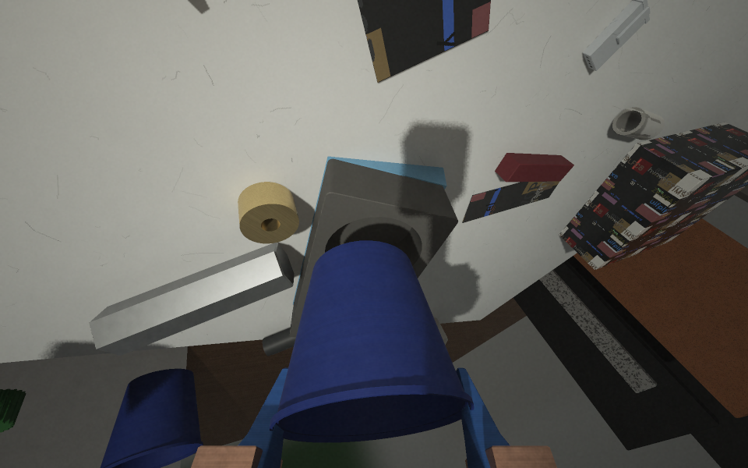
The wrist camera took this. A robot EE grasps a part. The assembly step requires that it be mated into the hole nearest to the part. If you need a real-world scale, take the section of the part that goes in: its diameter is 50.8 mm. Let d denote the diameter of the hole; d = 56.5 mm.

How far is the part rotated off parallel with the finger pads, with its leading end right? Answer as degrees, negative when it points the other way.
-5

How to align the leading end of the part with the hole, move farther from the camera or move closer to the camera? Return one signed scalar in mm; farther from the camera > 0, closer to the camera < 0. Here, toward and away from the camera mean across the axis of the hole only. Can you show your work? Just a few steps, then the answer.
Leading end at (362, 274), hole at (373, 253)
Gap along the axis ≈ 18.9 mm
Pushed straight in, it lands at (361, 247)
Its miss has a component of 7.3 px closer to the camera
Scale that way ≈ 1.15 px/mm
Offset = 7.3 / 1.15 = 6.3 mm
Answer: 6.3

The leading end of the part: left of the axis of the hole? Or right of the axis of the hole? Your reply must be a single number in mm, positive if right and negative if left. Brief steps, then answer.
Leading end at (362, 274), hole at (373, 253)
Gap along the axis ≈ 18.9 mm
Pushed straight in, it lands at (361, 247)
Its miss has a component of 12.3 px left
Scale that way ≈ 1.74 px/mm
Offset = 12.3 / 1.74 = 7.1 mm
Answer: -7.1

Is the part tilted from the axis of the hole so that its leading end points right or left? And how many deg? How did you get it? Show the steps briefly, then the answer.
Leading end at (362, 274)
50 mm back along its center line: (370, 378)
If it were straight, that would be at (370, 378)
The difference has a component of 0.7 px right
At about 2.57 px/mm, that's 0.7 / 2.57 = 0.3 mm
Its rear end leans asin(0.3 / 50) = 0° that way
Answer: 0 degrees

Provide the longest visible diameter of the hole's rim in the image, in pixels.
97 px

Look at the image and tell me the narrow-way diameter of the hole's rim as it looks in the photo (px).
64 px

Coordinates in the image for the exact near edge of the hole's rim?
(371, 217)

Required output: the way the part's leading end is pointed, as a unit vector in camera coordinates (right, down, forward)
[-0.09, -0.71, 0.70]

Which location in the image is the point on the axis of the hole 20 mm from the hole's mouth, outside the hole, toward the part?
(377, 281)

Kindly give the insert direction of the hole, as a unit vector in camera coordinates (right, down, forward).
[-0.08, -0.71, 0.70]
